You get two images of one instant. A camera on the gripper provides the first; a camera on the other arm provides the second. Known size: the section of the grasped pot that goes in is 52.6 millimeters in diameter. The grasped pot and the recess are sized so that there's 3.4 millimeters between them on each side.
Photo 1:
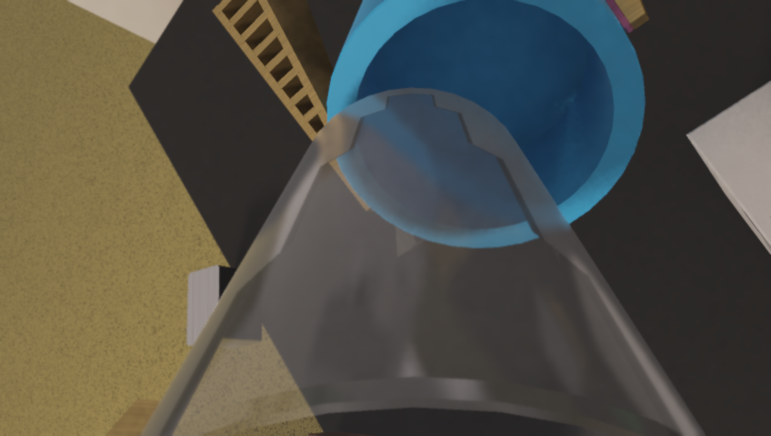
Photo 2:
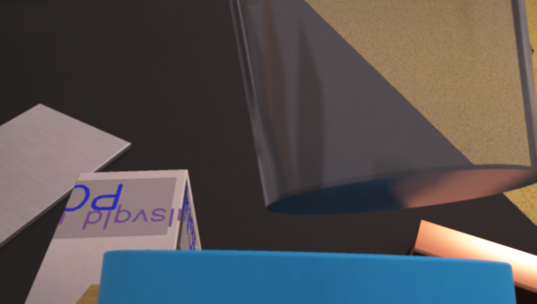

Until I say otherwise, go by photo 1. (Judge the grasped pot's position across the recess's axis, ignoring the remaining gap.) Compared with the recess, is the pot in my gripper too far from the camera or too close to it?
It's too far from the camera.
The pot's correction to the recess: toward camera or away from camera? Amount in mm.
Toward camera, 11.9 mm.
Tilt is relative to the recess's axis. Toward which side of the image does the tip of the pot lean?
Left
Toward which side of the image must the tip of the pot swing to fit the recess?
Right
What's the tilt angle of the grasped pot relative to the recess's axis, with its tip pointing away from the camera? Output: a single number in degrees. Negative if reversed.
+5
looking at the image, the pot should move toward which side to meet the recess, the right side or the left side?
the right side
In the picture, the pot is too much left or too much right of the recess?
Too much left
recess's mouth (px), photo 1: [480, 127]
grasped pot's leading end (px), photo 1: [412, 197]
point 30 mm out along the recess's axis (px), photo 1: [484, 200]
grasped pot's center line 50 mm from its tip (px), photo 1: [415, 350]
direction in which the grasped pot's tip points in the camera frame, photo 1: [0.03, -0.52, 0.85]
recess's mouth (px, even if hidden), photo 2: [300, 258]
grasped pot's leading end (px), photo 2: [395, 197]
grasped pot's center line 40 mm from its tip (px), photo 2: [368, 21]
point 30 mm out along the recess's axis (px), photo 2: [301, 114]
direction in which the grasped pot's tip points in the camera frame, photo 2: [0.08, 0.97, -0.25]
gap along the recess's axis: 12.5 mm
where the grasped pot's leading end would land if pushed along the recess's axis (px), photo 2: [398, 261]
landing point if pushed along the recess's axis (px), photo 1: [416, 168]
